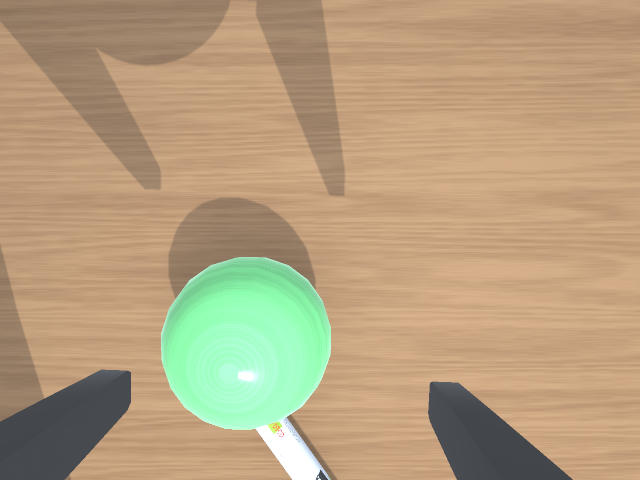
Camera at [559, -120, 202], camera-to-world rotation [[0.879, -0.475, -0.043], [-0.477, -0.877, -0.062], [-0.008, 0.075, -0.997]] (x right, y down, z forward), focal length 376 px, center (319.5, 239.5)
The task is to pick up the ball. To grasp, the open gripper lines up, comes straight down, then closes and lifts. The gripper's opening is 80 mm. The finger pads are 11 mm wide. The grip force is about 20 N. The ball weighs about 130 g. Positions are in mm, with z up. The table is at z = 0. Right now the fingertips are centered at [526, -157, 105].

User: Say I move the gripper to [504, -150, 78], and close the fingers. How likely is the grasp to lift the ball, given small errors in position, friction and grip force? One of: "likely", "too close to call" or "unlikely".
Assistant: unlikely

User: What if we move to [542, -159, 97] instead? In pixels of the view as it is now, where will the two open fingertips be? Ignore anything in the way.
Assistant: [196, 356] and [474, 366]

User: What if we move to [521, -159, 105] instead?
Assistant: [118, 403] and [415, 414]
